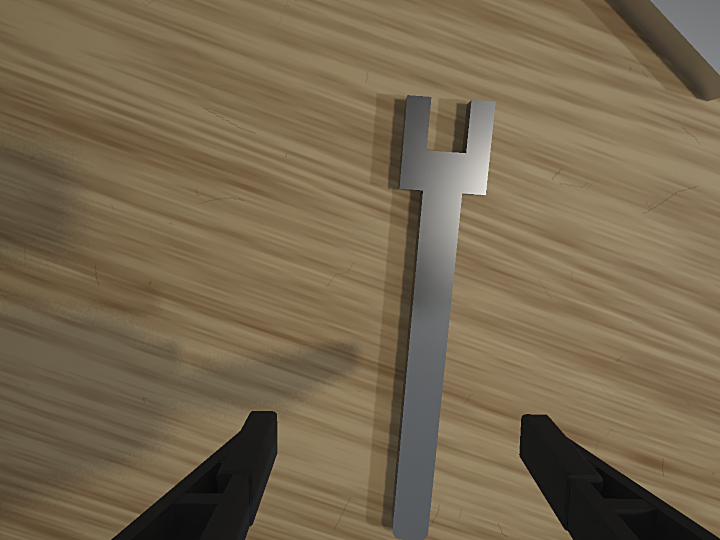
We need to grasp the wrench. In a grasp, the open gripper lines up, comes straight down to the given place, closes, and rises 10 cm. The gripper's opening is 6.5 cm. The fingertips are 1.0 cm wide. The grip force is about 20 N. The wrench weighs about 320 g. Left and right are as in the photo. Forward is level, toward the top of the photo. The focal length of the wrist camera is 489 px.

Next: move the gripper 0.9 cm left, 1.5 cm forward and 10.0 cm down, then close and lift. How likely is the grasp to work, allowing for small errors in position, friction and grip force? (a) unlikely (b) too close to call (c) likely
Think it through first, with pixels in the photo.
Open fingertips: (295, 302) and (434, 303)
Their height above the table: 0.3 cm
Way in: a finger hits the wrench at (438, 294).
Answer: a

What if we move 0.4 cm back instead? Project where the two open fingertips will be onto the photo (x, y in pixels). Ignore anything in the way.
(278, 445) and (519, 448)

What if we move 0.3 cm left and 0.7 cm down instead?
(271, 422) and (501, 424)

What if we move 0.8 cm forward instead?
(277, 404) and (521, 407)

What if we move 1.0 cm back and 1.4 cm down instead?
(286, 441) and (503, 443)

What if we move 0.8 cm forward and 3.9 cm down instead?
(296, 357) and (484, 359)

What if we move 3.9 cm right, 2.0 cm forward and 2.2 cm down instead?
(414, 338) and (626, 340)

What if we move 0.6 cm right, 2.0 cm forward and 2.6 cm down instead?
(308, 336) and (514, 338)

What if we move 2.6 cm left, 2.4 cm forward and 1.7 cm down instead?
(196, 328) and (415, 330)
